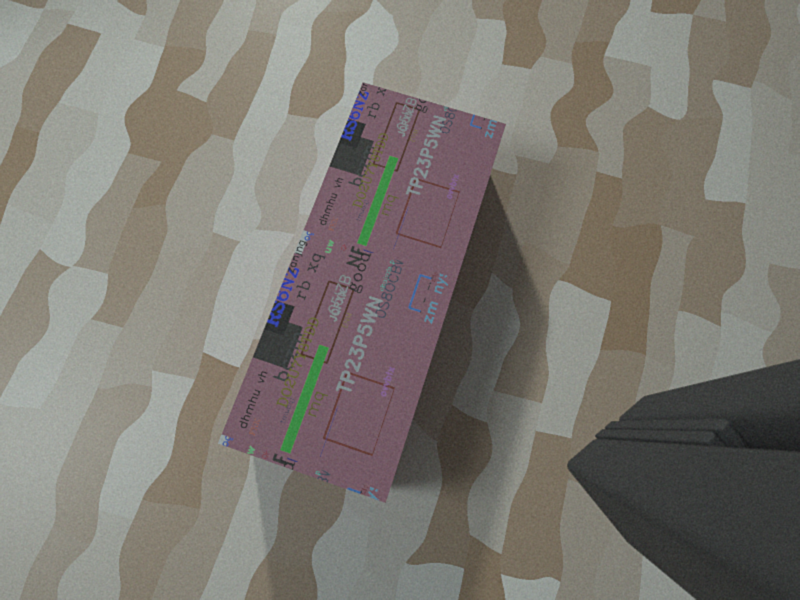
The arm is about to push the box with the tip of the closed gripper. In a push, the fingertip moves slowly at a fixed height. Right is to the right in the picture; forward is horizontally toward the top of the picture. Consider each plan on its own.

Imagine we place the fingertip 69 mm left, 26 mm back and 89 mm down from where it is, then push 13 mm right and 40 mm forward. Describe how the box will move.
It slides along with almost no turn.

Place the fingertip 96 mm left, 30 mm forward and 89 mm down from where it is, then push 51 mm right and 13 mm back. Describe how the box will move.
It slides, and turns counterclockwise by about 35° (seen from above).

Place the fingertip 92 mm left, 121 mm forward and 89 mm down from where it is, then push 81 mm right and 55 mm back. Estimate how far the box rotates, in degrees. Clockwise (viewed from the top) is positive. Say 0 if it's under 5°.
45

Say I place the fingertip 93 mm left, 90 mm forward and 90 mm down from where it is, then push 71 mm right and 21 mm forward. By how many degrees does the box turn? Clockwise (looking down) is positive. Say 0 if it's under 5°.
23

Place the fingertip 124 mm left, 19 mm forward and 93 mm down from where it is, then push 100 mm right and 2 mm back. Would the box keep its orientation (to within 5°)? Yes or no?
No

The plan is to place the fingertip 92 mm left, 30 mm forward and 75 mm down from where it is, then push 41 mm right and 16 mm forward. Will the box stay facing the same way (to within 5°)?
No.

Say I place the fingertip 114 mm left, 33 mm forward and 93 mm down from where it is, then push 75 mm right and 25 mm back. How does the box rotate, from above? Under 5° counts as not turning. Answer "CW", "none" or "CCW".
CCW

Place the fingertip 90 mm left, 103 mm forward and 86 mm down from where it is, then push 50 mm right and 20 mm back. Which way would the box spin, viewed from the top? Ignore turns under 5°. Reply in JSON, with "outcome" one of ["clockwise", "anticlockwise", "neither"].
{"outcome": "clockwise"}

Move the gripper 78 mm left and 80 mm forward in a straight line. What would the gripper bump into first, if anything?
Nothing

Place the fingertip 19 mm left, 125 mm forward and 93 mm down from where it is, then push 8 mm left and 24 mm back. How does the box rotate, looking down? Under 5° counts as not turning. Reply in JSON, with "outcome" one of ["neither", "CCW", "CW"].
{"outcome": "neither"}
